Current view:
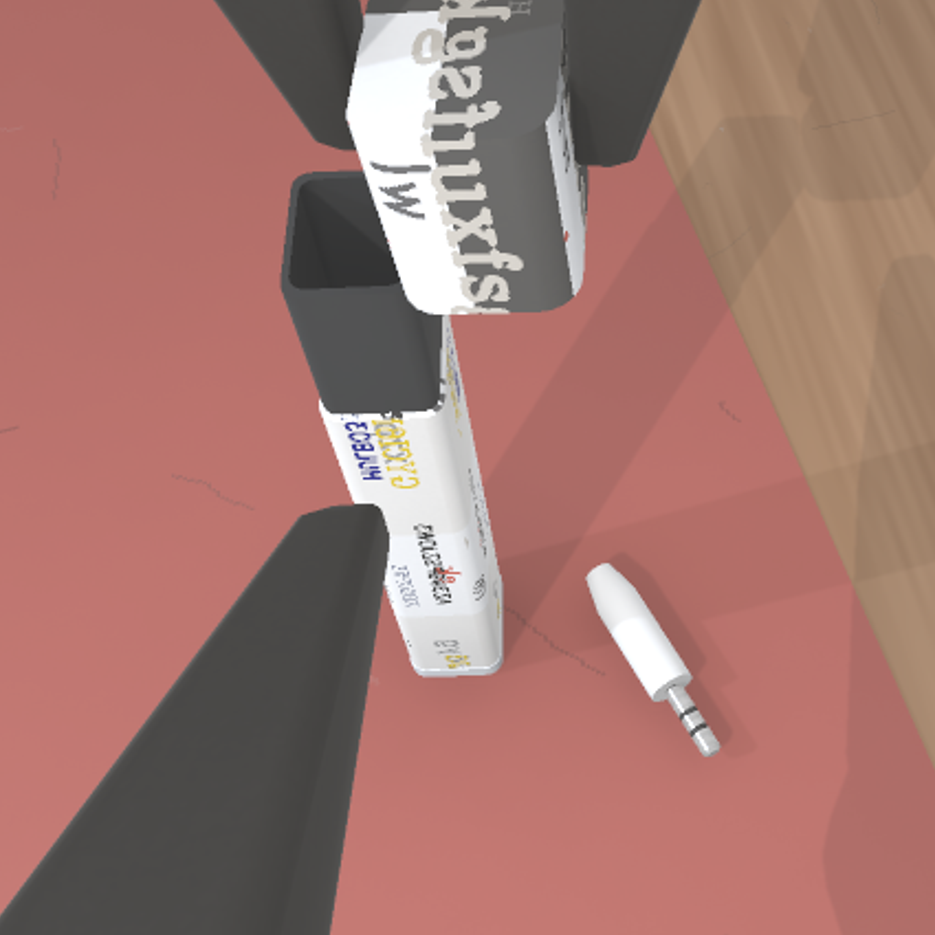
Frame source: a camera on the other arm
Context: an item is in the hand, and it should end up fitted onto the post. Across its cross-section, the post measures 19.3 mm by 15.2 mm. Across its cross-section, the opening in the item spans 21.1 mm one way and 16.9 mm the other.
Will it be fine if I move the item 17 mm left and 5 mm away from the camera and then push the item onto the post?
No. Swing the item's back end 4° right, pivoting on its lower end. Roll it 4° counterclockwise, as seen from its back end. Then make that move, and guide it straight on.
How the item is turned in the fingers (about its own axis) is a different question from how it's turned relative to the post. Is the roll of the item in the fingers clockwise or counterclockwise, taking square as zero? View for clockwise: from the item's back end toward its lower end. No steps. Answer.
counterclockwise
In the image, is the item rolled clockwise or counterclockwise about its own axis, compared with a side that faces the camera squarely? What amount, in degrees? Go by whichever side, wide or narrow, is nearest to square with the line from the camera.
clockwise, 14°
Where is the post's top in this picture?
(350, 230)
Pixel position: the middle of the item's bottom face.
(498, 231)
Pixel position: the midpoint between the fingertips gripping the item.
(477, 142)
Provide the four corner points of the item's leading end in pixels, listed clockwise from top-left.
(423, 157), (590, 150), (581, 312), (400, 317)
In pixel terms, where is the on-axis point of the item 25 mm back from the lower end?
(459, 55)
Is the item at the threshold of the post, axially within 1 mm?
yes
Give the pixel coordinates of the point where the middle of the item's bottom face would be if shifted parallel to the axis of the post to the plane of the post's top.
(499, 236)
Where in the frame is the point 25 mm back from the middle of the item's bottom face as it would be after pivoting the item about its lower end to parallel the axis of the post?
(475, 54)
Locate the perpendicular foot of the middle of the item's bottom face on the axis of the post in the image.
(349, 225)
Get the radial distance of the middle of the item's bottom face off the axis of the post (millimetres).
17 mm
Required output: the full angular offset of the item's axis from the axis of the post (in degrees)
4°
